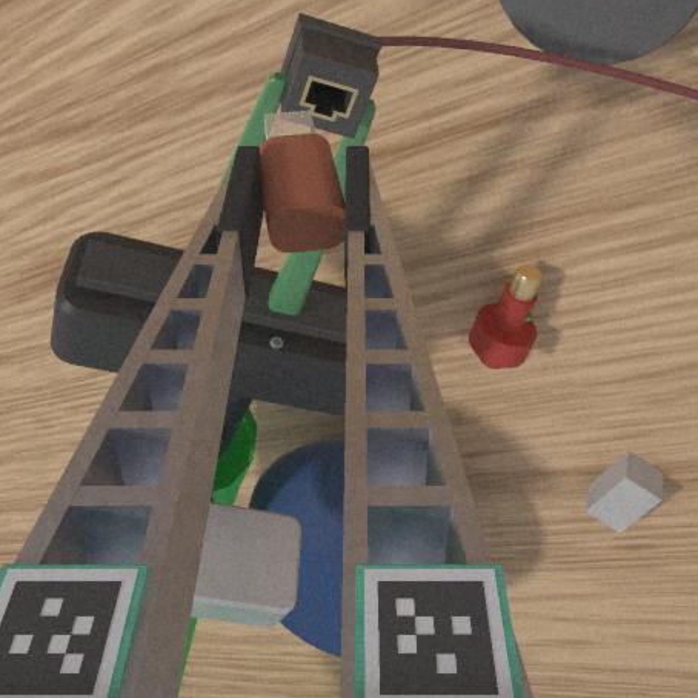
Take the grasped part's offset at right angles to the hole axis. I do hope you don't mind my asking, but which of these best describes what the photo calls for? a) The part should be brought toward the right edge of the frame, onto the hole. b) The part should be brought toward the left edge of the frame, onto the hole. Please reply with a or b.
a

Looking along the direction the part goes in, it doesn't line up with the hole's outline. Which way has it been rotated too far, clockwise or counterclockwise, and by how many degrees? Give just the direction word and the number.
counterclockwise 19

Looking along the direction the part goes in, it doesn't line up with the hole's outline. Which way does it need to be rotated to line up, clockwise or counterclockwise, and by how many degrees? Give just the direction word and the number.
clockwise 19

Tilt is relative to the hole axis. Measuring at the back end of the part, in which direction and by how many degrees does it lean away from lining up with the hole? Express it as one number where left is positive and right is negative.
-7°

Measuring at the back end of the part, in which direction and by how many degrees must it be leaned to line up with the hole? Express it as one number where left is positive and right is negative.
+7°

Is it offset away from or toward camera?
Toward

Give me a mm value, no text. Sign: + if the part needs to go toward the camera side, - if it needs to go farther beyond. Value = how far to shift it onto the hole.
-2.6

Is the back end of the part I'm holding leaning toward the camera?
No.

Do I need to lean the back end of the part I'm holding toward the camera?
Yes.
